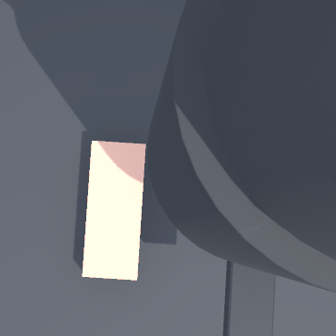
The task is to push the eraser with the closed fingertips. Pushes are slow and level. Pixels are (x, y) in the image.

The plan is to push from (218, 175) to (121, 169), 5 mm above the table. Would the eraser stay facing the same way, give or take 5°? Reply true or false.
false
